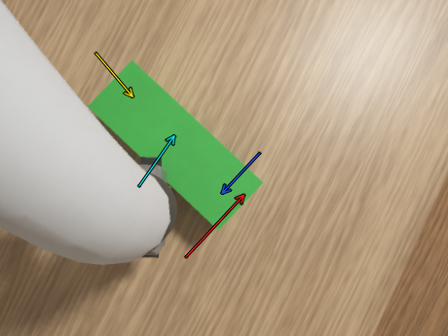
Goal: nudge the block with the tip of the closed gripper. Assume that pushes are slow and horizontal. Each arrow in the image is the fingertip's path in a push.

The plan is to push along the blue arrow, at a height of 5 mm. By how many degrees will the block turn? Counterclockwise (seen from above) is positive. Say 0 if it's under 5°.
-28
